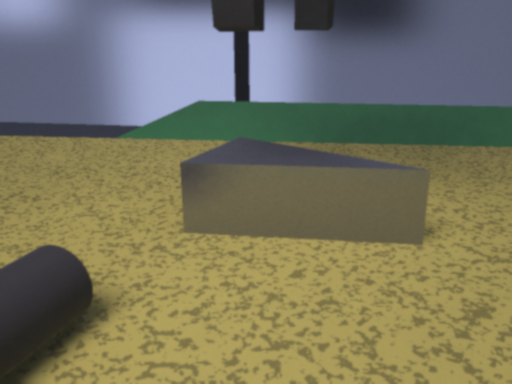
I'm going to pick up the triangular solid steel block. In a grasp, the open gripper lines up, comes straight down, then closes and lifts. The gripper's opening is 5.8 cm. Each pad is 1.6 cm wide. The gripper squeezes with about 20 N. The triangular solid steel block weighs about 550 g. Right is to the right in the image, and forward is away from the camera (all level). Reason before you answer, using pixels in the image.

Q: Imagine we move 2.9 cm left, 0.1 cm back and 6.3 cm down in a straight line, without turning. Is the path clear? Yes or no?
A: Path of the gripper's tip: (281, 30) to (212, 188)
Height above the table: 7.8 cm to 1.5 cm
After 5.4 cm, a finger hits the triangular solid steel block at (246, 139).
Answer: No
